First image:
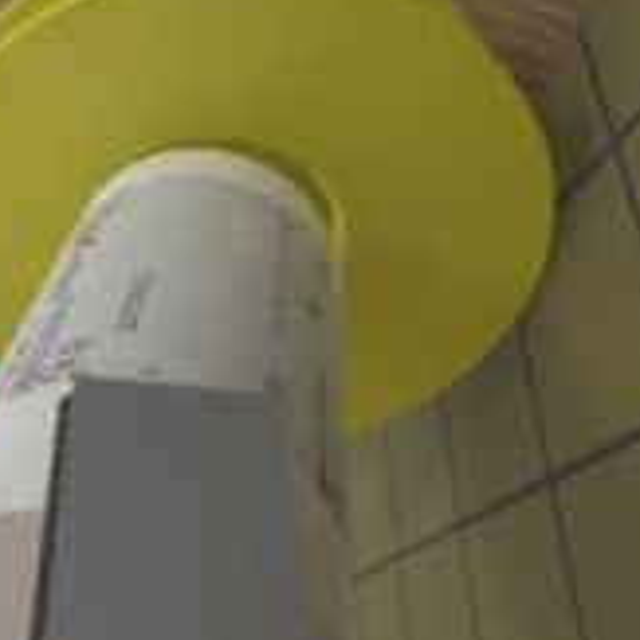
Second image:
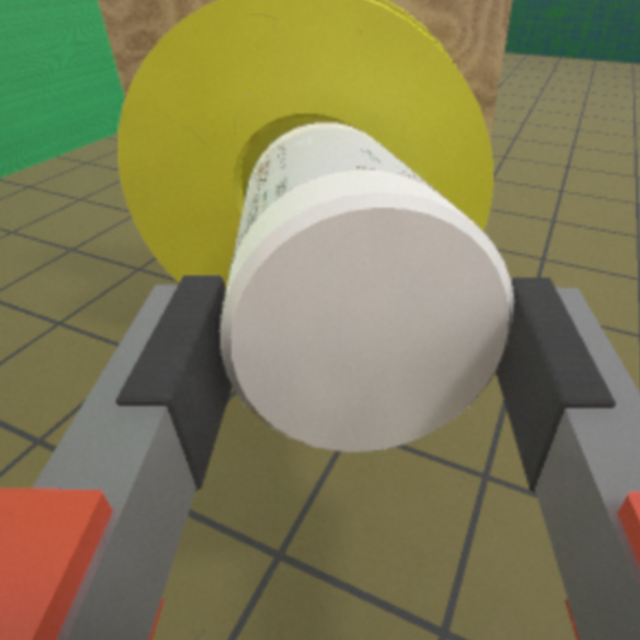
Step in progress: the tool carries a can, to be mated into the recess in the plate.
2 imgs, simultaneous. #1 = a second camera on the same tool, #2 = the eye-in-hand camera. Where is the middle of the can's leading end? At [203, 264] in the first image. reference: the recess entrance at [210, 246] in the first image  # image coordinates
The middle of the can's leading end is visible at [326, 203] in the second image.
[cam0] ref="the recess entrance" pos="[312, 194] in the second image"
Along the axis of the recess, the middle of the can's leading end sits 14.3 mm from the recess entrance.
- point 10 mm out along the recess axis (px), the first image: [213, 274]
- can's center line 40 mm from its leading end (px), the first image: [175, 377]
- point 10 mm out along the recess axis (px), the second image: [310, 205]
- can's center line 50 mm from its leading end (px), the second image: [343, 252]
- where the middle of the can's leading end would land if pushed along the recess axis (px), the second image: [329, 186]
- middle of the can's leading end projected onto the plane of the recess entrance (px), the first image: [201, 223]
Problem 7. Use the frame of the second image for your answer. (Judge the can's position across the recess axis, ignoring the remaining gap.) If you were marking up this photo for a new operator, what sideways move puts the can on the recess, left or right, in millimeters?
Left, 5.7 mm
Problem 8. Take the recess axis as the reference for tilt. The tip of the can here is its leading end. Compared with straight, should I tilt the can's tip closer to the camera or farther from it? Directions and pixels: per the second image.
Closer to the camera.
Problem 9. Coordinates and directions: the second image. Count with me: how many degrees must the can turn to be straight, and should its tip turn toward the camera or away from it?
12 degrees, toward the camera.
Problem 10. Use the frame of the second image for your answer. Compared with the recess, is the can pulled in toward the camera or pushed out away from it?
Pulled in
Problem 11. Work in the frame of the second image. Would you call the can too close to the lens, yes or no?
Yes
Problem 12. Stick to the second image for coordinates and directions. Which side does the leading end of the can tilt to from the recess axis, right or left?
left
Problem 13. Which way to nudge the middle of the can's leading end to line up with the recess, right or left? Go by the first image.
right
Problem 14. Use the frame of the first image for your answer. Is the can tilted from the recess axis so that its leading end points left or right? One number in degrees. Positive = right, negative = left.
8
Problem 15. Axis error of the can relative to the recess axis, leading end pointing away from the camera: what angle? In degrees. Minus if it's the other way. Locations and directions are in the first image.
11
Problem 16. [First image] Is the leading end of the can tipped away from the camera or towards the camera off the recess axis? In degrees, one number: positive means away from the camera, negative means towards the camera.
11
